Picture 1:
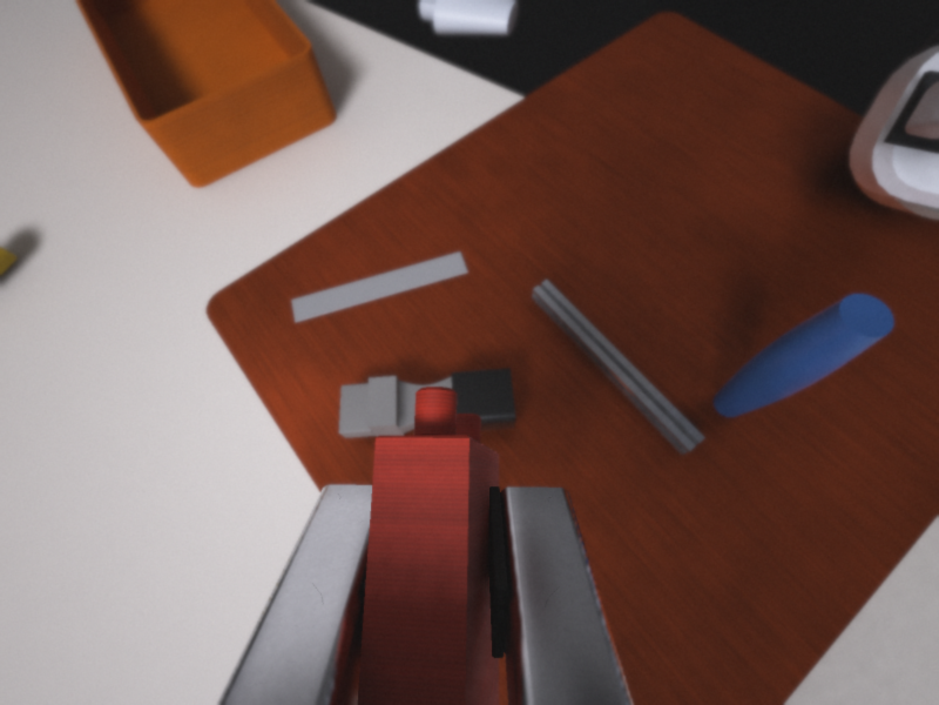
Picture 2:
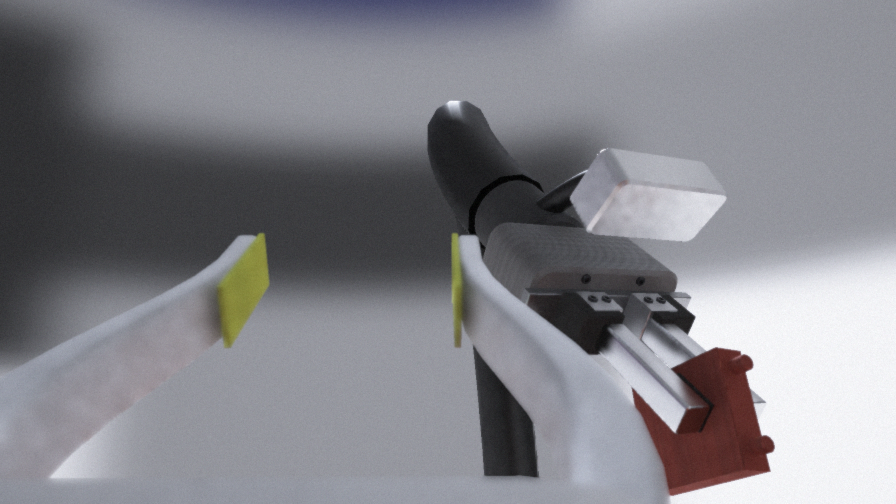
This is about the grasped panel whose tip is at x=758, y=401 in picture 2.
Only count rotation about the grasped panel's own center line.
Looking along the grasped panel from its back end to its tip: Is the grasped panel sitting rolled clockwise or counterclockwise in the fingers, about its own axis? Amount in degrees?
Counterclockwise, 8.0°
